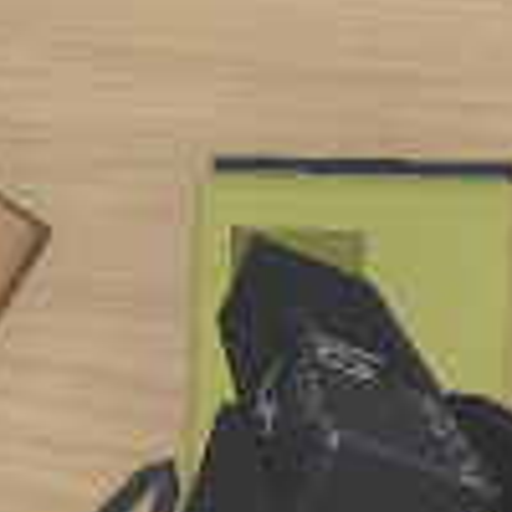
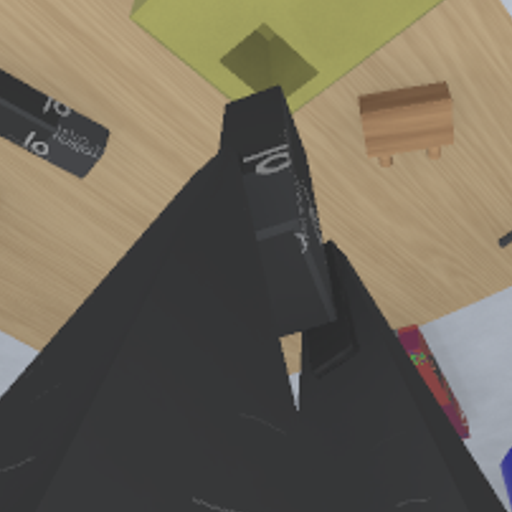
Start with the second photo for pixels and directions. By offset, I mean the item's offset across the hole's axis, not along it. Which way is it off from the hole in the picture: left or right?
Left

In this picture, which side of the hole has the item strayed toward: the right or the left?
It has strayed toward the left.

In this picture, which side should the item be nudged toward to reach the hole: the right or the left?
It should be nudged toward the right.

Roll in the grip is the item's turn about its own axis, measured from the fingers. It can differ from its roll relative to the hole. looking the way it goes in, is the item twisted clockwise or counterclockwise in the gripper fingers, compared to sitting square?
clockwise

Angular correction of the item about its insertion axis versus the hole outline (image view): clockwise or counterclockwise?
counterclockwise

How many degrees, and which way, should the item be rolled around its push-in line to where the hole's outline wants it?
23° counterclockwise.

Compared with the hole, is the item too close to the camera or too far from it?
Too close

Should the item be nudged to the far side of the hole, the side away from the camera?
Yes

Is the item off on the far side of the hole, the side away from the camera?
No

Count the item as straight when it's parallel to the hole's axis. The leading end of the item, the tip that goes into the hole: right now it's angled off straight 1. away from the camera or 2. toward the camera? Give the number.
1
